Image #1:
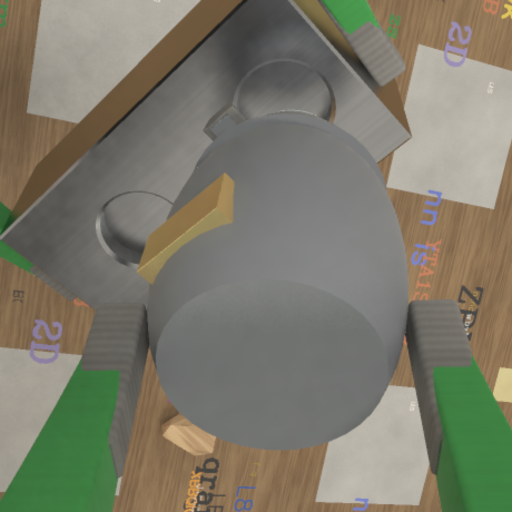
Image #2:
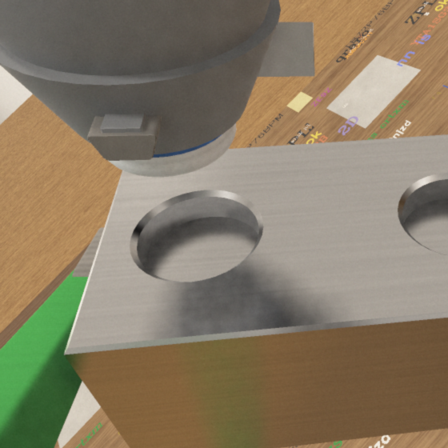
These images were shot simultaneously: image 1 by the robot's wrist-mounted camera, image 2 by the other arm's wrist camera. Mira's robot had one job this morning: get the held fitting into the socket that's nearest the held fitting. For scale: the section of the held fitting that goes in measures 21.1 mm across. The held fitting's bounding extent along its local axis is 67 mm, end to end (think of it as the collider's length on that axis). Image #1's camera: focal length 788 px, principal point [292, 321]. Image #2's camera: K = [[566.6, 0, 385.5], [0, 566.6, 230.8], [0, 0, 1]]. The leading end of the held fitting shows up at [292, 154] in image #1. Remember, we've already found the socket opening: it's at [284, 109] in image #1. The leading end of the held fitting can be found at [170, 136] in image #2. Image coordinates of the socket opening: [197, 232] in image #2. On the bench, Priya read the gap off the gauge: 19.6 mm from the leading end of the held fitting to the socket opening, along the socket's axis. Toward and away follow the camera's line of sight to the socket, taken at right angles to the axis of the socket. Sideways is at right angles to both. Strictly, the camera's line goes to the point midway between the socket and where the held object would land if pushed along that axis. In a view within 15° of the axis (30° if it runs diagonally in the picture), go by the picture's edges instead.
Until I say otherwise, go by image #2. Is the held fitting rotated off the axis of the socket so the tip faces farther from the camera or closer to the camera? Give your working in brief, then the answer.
If it were straight, the held fitting would be seen about 57° from end-on
It's seen about 55° from end-on
Its tail end leans 57 - 55 = 2° closer to the camera, so its tip points farther from the camera
Answer: Farther
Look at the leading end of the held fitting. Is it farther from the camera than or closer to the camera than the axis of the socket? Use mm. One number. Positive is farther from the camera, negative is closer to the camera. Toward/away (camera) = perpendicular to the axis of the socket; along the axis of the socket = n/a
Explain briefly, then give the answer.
Image #2: tip at [170, 136], socket at [197, 232]
Image #1: tip at [292, 154], socket at [284, 109]
Let g be the gap along the axis, d the offset away from image #2's camera, and s the offset to the right in image #2
s ≈ 0.4 mm
In image #2 it looks 16.0 mm out along the axis: 0.74 g + 0.68 d = 16.0
In image #1 it looks 1.8 mm across the axis (right is positive): 0.86 d - 0.5 s = 1.8
Solving: g = 19.5 mm, d = 2.3 mm
Answer: 2.3
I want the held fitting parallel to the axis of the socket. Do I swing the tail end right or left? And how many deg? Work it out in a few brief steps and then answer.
Tip at [170, 136]
10 mm back along its center line: [156, 81]
If it were straight, that would be at [152, 81]
The difference has a component of 3.2 px right
At about 7.08 px/mm, that's 3.2 / 7.08 = 0.5 mm
Its tail end leans asin(0.5 / 10) = 3° that way, so its tip points left
Answer: 3 degrees left
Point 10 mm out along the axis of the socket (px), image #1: [284, 128]
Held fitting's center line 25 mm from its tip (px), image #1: [286, 217]
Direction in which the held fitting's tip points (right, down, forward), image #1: [0.05, -0.64, 0.77]
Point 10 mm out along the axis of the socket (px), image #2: [184, 191]
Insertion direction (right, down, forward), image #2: [-0.01, 0.71, 0.71]
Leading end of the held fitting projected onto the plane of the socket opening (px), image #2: [197, 223]
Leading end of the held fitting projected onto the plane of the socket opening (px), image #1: [292, 115]
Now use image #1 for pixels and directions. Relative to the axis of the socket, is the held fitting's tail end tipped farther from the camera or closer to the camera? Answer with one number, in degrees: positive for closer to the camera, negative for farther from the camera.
-1
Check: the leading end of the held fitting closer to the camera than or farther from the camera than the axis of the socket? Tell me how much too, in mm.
1.5 mm farther
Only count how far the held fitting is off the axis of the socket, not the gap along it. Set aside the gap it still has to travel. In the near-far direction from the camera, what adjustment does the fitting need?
Move it nearer the camera.
